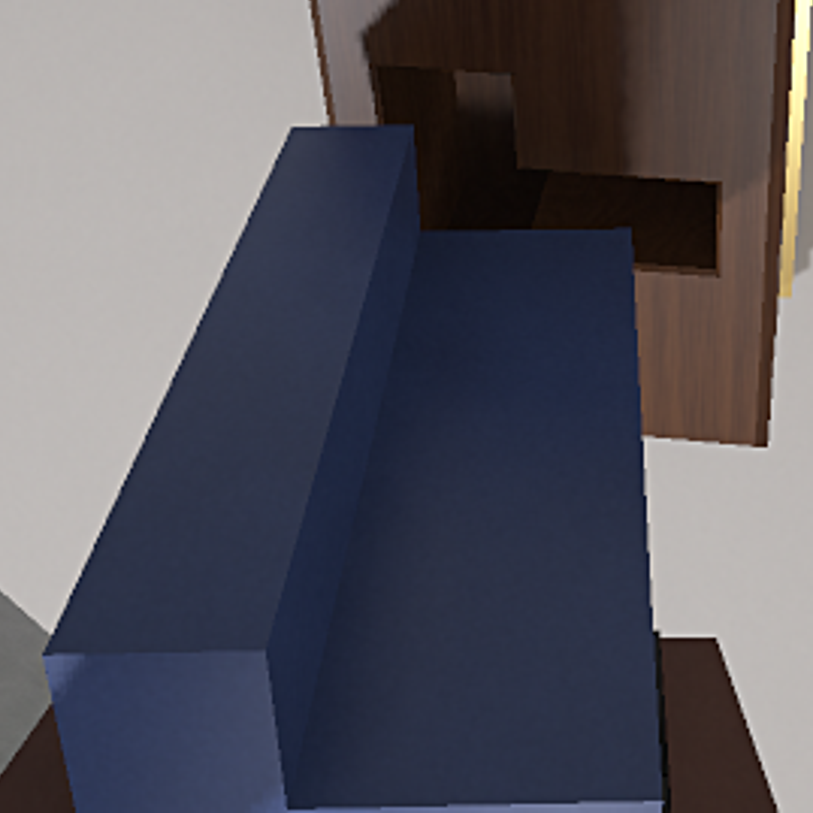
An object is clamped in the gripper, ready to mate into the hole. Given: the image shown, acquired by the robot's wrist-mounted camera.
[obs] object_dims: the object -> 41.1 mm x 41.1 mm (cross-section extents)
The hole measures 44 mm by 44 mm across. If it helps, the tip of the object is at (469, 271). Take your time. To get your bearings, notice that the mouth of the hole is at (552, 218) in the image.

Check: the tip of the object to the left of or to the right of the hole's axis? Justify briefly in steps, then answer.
Tip at (469, 271), hole at (552, 218)
Gap along the axis ≈ 12.3 mm
Pushed straight in, it lands at (490, 212)
Its miss has a component of 60.2 px to the left
Scale that way ≈ 7.46 px/mm
Offset = 60.2 / 7.46 = 8.1 mm
Answer: Left
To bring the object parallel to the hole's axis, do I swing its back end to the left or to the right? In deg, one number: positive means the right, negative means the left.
-6
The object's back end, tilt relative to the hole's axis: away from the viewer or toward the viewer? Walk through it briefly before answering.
Tip at (469, 271)
50 mm back along its center line: (427, 542)
If it were straight, that would be at (351, 604)
The difference has a component of 68.6 px toward the viewer
At about 6.44 px/mm, that's 68.6 / 6.44 = 10.7 mm
Its back end leans asin(10.7 / 50) = 12° that way, so its tip points away from the viewer
Answer: Toward
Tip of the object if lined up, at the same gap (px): (534, 278)
